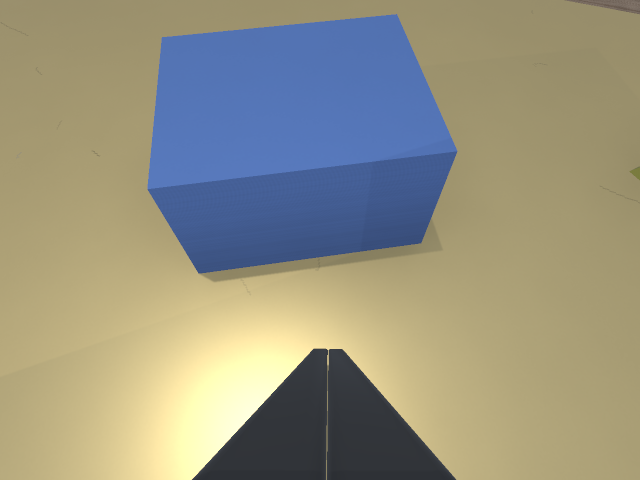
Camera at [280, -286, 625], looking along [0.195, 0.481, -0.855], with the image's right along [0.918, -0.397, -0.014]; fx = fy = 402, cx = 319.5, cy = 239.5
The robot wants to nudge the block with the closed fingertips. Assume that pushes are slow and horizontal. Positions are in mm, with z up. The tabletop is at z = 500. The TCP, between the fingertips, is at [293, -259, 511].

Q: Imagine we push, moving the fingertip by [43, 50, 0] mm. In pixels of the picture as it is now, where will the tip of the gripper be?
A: [380, 185]

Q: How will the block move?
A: It slides, and turns counterclockwise by about 20° (seen from above).
